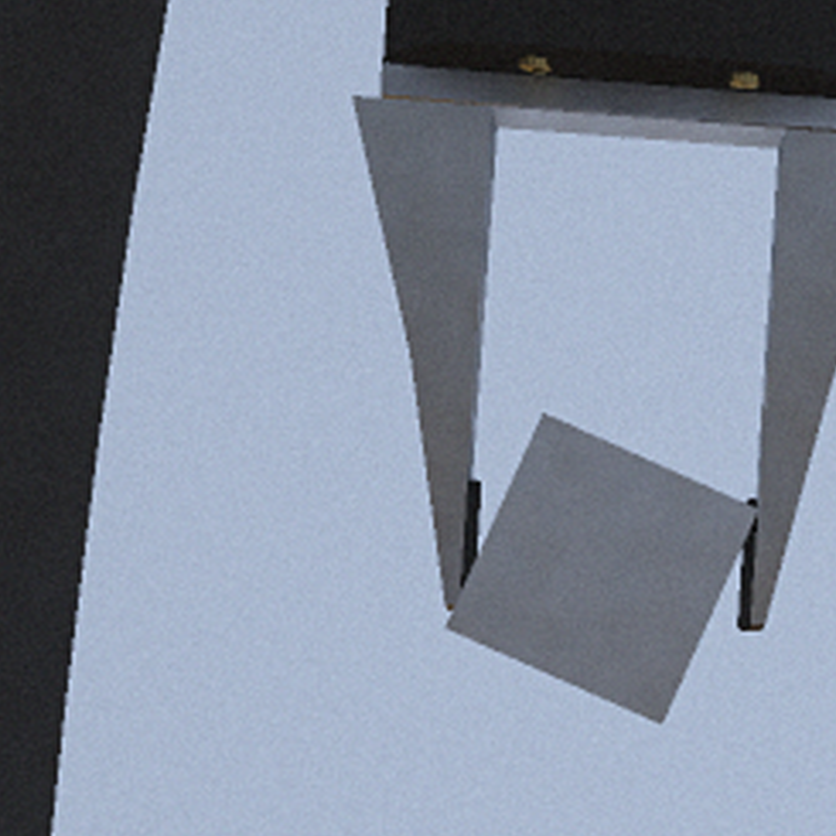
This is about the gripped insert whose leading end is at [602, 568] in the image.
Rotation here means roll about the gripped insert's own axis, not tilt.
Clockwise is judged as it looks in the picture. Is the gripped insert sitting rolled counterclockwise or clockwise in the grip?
clockwise
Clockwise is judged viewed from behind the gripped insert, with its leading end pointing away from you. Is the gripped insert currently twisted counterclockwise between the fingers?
yes
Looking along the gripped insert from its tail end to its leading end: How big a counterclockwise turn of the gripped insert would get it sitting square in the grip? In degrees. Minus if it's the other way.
-20
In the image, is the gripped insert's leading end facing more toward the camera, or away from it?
toward
